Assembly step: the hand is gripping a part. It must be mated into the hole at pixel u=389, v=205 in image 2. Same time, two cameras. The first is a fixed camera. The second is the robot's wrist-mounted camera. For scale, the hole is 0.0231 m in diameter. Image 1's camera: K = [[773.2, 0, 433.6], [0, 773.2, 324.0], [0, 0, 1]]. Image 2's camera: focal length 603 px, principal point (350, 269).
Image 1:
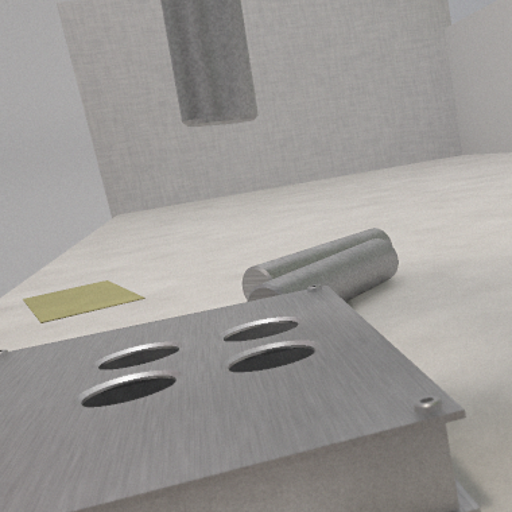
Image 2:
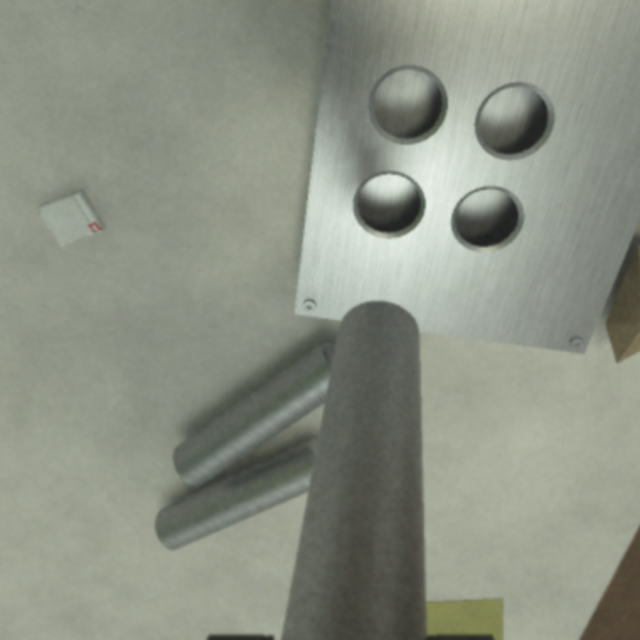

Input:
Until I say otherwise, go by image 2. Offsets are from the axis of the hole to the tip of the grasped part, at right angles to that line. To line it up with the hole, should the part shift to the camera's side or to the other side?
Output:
the camera's side

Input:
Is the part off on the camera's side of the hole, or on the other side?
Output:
the other side

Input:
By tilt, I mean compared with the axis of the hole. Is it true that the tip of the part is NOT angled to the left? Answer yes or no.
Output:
yes

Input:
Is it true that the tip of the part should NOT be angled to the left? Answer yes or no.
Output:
no

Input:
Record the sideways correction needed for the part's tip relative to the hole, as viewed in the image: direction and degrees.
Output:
Left, 3°

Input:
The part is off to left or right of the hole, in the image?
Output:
Left

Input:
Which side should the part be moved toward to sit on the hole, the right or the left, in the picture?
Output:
right

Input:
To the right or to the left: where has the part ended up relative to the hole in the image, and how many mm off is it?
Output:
To the left, 4.6 mm
